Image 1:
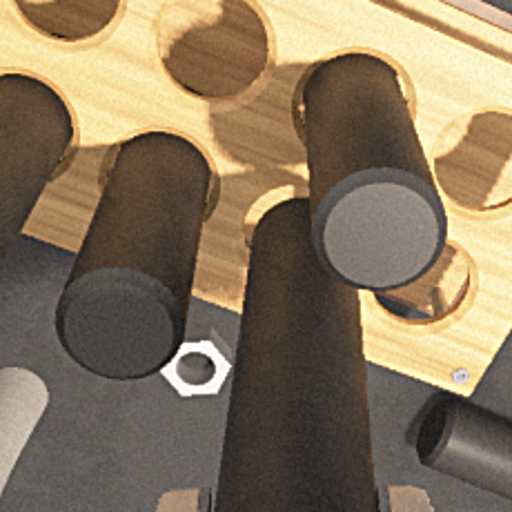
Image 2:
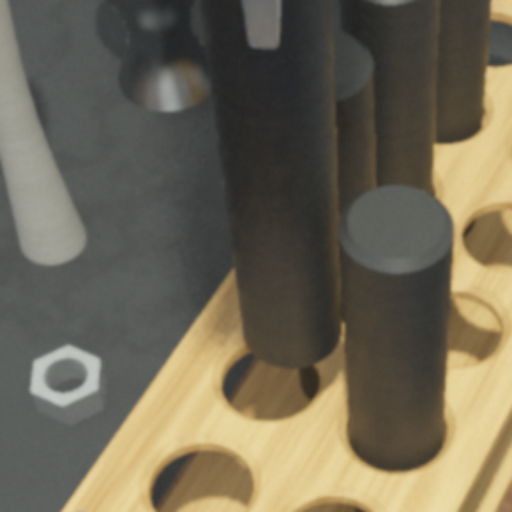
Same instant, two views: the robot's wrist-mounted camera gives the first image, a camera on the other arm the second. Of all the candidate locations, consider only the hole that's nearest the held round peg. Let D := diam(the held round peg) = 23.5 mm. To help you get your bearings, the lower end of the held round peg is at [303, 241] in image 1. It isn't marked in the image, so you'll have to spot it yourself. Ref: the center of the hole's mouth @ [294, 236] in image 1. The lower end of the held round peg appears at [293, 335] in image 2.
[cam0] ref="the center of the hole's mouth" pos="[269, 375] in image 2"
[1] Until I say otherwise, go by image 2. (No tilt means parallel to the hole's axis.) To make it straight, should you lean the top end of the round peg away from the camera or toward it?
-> toward
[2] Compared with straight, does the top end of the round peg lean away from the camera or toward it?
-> away
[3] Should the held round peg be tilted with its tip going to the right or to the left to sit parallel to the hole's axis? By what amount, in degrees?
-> Right, 1°
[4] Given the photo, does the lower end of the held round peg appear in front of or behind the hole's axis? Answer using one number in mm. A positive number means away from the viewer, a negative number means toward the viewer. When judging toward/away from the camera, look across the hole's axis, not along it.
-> -3.2
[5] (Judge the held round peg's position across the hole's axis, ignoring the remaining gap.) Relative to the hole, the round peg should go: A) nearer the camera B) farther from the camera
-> B
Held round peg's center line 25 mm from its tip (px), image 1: [302, 291]
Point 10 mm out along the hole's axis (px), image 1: [294, 254]
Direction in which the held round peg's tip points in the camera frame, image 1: [0.02, -0.47, 0.88]
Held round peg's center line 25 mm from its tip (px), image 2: [287, 261]
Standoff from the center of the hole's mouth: 18.5 mm
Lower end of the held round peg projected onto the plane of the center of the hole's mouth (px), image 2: [298, 382]
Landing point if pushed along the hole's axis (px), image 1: [302, 209]
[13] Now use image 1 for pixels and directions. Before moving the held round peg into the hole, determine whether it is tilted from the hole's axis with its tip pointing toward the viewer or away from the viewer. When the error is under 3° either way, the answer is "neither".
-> neither
